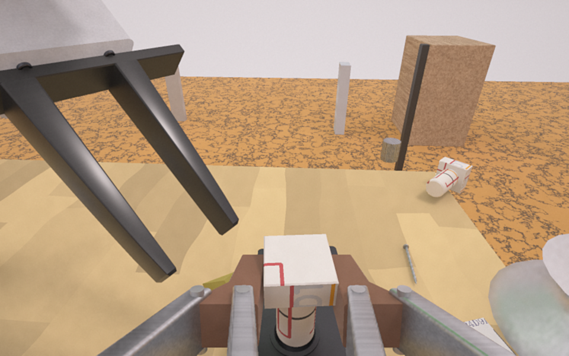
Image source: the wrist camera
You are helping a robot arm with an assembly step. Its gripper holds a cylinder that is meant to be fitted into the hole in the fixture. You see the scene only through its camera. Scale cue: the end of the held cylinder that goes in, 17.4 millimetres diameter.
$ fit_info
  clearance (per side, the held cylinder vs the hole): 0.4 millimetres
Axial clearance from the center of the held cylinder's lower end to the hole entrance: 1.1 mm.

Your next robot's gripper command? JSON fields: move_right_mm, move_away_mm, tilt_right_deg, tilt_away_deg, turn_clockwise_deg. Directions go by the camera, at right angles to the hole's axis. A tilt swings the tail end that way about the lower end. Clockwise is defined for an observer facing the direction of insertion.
{"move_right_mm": -0.2, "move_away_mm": -0.2, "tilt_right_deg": 0, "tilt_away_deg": 0, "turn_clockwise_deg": 0}
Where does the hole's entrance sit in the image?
[294, 331]
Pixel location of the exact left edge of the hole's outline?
[275, 330]
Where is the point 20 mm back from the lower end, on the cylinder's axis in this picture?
[296, 301]
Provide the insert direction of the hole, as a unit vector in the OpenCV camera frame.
[0.00, 0.86, 0.50]
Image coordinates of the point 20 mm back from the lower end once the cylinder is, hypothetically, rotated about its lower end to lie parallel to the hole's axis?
[296, 301]
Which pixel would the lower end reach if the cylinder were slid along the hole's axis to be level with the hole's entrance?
[295, 331]
